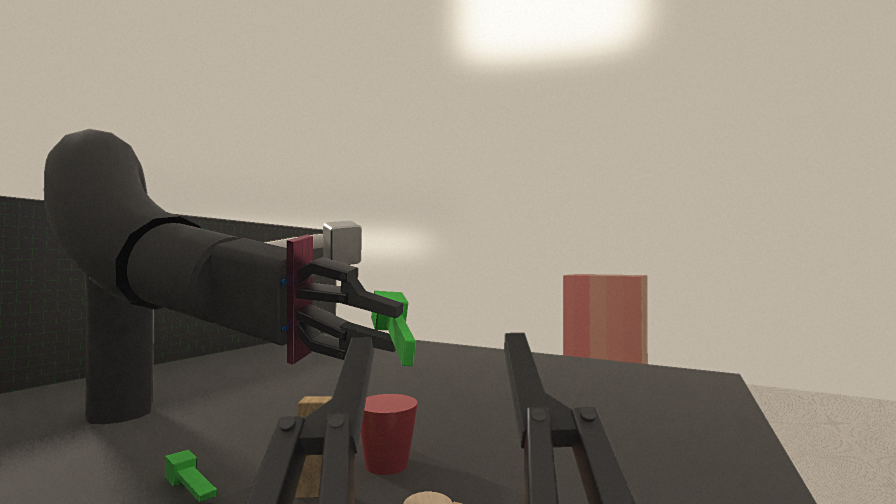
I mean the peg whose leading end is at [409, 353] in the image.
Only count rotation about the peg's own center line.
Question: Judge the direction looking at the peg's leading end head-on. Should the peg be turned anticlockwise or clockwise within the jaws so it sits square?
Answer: anticlockwise
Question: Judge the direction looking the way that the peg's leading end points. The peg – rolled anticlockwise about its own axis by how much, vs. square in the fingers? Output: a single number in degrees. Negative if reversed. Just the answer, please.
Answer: 4
